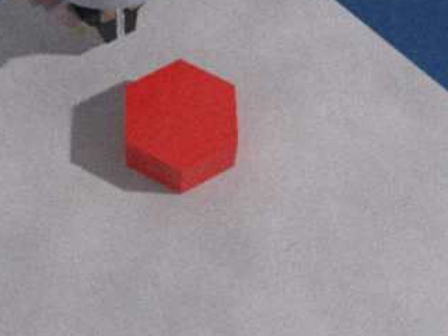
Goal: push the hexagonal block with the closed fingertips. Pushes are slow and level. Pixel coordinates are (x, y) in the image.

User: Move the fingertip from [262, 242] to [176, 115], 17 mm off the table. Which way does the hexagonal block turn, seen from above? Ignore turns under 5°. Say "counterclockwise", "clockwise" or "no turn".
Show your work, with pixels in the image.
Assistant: In the image, it goes mostly up.
The center of mass is at [180, 126]. Projected to the push's height, it's at [180, 121].
The push's line passes through the center of mass.
Pushing up, through the center of mass, slides it with almost no turn.
Answer: no turn
